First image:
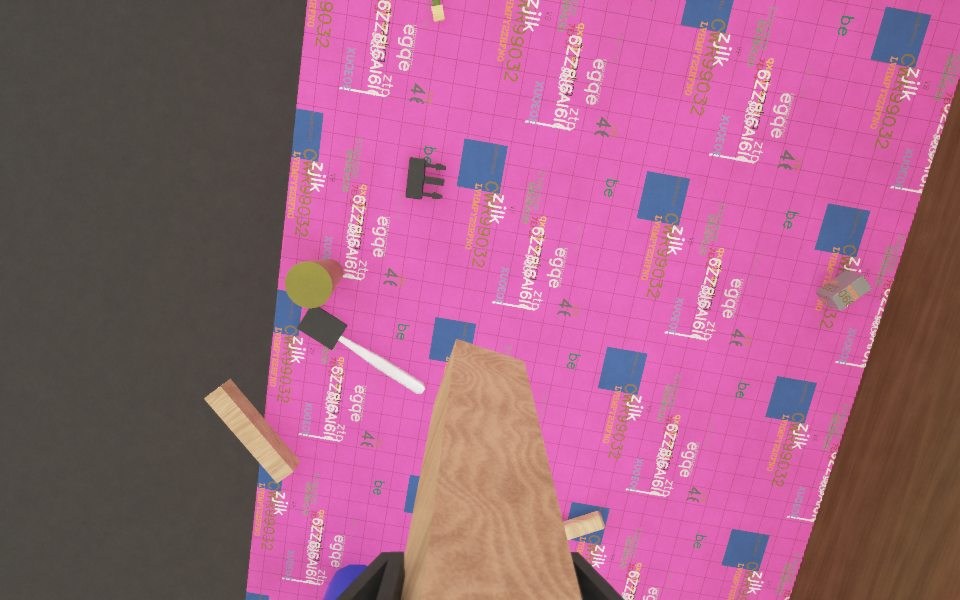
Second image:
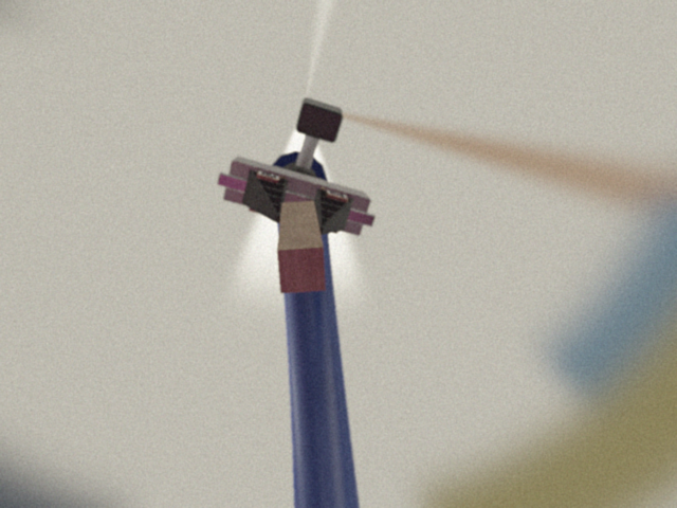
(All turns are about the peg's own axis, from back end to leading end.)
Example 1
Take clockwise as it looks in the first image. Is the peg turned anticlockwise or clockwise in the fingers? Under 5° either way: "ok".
Clockwise
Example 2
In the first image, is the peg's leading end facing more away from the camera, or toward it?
Away
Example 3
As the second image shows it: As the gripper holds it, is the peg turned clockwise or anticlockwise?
Anticlockwise
